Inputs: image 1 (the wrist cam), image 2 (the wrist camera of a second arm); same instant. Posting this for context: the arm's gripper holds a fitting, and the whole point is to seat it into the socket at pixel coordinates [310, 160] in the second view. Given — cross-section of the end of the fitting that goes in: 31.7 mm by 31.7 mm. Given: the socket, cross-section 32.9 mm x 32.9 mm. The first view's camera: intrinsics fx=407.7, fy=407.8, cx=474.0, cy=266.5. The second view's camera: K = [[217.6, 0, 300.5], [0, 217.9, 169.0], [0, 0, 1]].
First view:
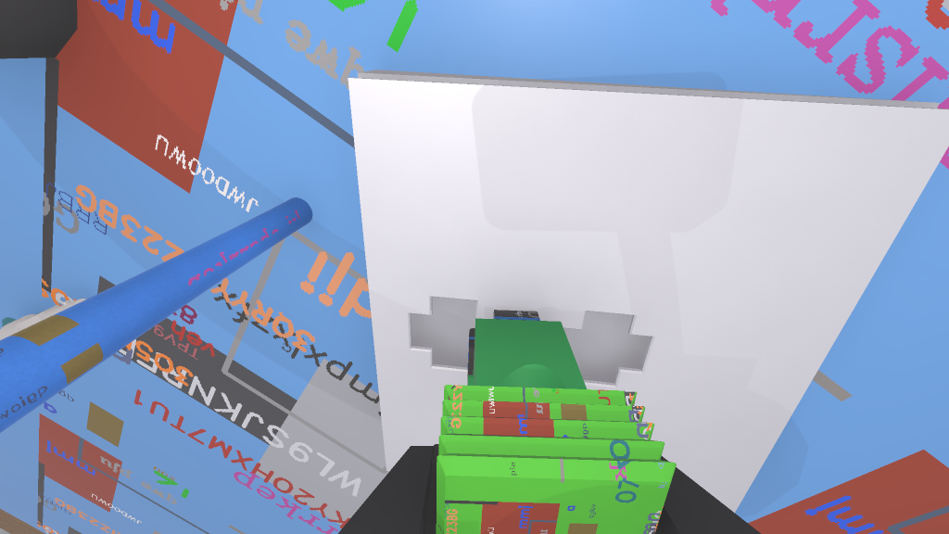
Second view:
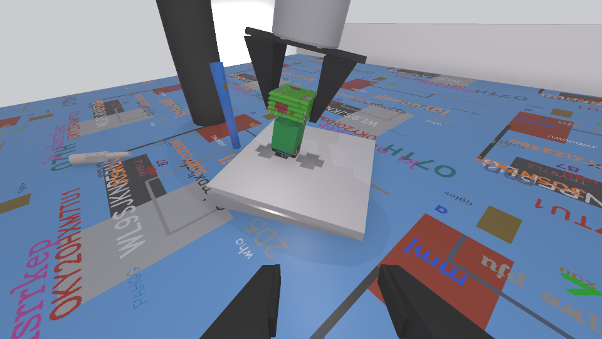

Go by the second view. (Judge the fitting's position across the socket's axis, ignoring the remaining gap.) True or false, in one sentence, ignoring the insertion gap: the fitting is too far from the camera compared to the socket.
True, it is too far from the camera.

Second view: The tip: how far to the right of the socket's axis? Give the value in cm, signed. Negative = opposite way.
-3.13

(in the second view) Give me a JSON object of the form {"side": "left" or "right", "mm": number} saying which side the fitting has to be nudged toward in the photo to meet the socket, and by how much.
{"side": "right", "mm": 31.3}

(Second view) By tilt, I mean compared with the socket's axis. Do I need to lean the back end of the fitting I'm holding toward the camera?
Yes.

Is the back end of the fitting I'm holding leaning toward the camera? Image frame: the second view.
No.

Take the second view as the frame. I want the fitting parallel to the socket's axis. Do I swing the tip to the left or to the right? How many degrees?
7° right

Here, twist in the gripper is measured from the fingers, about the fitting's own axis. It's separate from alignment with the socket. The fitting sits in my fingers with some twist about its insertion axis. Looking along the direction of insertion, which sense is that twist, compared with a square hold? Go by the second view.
Clockwise
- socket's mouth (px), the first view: x=601, y=351
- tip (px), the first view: x=511, y=346
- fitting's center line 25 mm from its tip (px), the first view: x=518, y=392
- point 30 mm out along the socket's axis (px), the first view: x=618, y=415
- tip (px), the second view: x=285, y=152
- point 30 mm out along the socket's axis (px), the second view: x=312, y=139
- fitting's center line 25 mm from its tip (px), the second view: x=288, y=134
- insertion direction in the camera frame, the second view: [-0.07, 0.78, 0.62]
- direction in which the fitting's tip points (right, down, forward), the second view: [-0.19, 0.81, 0.55]
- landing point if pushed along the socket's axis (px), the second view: x=285, y=154
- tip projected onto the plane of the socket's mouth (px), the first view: x=512, y=341

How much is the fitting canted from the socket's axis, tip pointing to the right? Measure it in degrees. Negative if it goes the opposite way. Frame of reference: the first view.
-7

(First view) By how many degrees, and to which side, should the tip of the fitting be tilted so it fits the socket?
7° to the right

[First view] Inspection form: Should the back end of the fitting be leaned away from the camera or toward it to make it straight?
The back end should be leaned 5° away from the camera.

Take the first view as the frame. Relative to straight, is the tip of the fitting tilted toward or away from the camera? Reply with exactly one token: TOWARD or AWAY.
AWAY
